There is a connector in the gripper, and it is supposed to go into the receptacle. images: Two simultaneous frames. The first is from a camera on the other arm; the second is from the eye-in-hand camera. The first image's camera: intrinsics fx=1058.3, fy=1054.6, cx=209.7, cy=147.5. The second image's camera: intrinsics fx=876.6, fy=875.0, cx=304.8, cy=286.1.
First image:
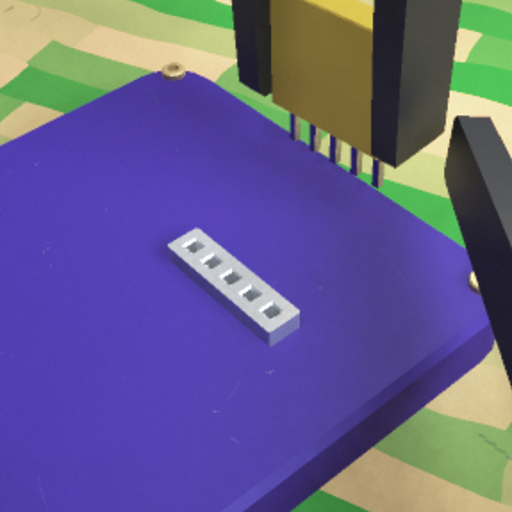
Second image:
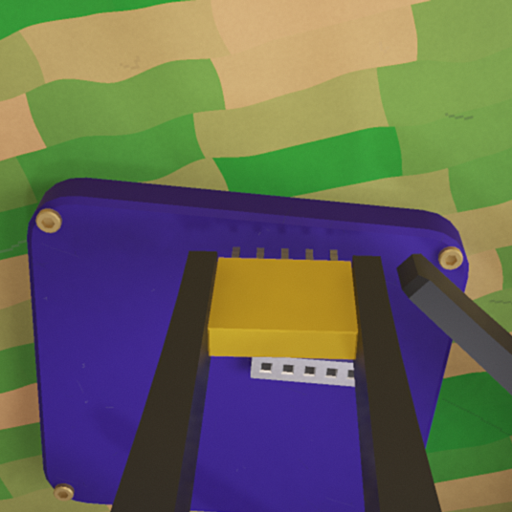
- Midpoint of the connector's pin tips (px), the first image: [335, 160]
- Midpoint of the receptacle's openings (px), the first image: [231, 277]
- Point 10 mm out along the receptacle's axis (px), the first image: [227, 233]
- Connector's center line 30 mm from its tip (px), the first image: [338, 22]
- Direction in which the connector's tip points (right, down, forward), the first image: [0.05, 0.79, 0.61]
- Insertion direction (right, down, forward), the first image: [0.06, 0.78, 0.62]
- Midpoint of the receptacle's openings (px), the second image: [309, 371]
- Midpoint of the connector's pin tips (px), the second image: [284, 251]
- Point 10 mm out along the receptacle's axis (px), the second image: [310, 399]
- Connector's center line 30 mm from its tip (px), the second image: [282, 333]
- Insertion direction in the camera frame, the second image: [-0.01, -0.54, 0.84]
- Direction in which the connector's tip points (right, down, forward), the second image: [-0.01, -0.53, 0.85]
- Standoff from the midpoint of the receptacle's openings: 1.7 mm
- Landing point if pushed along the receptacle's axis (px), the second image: [285, 247]
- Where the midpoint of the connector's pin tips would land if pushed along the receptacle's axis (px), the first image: [334, 167]
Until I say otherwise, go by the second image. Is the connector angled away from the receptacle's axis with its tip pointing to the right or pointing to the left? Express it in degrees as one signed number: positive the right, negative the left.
0
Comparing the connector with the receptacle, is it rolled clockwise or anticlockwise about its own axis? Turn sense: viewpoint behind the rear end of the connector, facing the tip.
Anticlockwise
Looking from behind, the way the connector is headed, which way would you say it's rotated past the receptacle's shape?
Counterclockwise.
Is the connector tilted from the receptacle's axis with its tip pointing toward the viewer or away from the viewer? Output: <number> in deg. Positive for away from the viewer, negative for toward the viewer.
1
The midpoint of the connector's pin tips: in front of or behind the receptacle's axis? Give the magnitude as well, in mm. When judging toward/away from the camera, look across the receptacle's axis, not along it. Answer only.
In front, 33.2 mm
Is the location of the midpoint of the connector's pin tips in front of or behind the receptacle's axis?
In front
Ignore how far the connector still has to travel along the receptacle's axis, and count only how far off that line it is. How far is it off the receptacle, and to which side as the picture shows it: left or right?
5.5 mm to the left
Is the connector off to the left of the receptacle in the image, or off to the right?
It's off to the left.
